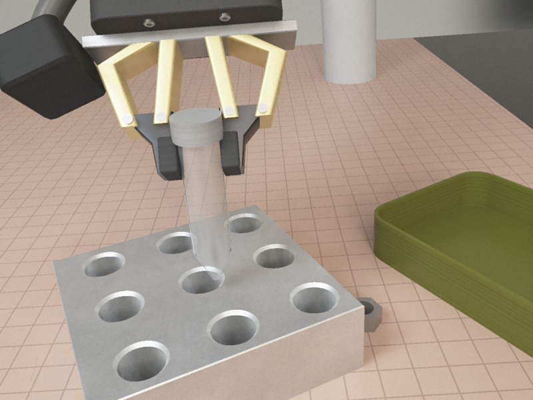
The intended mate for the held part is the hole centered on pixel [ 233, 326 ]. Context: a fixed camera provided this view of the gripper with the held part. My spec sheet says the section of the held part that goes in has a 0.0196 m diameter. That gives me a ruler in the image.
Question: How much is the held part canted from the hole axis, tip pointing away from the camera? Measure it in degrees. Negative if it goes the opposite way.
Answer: 0
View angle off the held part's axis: 55°
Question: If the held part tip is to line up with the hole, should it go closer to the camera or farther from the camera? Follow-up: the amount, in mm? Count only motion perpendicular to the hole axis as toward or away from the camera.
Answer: 31.2 mm closer
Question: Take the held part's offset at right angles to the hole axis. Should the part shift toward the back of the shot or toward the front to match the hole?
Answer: Toward the front
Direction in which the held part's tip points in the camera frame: [0.07, 0.89, 0.46]
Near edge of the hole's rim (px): (235, 342)
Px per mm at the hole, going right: 2.1
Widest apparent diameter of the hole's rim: 46 px
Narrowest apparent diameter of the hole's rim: 30 px
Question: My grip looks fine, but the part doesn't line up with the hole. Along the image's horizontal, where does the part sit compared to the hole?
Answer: To the left of it.
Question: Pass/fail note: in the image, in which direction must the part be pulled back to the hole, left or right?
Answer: Right
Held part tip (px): (216, 277)
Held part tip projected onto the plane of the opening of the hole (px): (218, 290)
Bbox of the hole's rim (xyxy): [210, 312, 256, 342]
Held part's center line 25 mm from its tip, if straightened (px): (211, 236)
